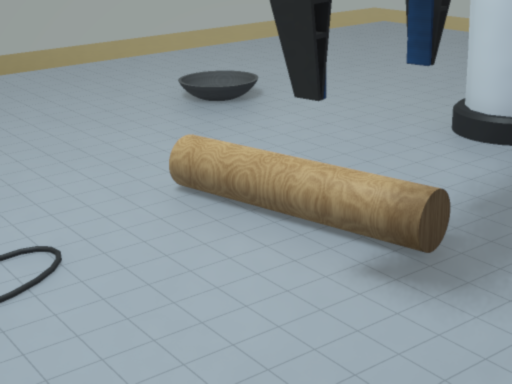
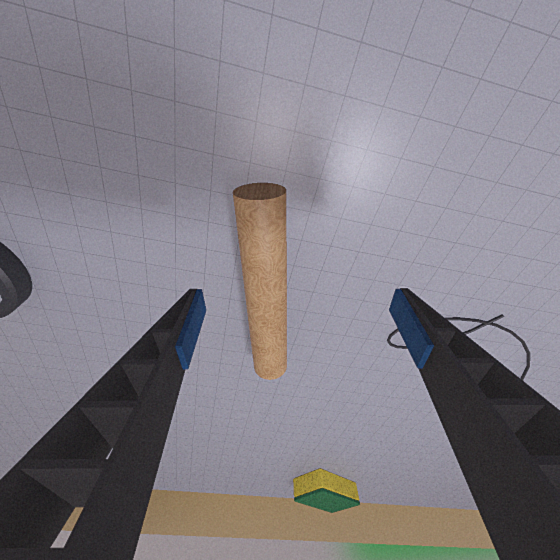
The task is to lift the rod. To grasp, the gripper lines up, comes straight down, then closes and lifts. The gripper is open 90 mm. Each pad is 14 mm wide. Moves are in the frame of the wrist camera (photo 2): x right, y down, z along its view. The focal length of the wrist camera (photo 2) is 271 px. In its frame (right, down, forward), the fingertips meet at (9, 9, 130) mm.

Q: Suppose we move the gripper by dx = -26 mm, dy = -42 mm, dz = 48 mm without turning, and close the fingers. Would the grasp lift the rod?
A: No.
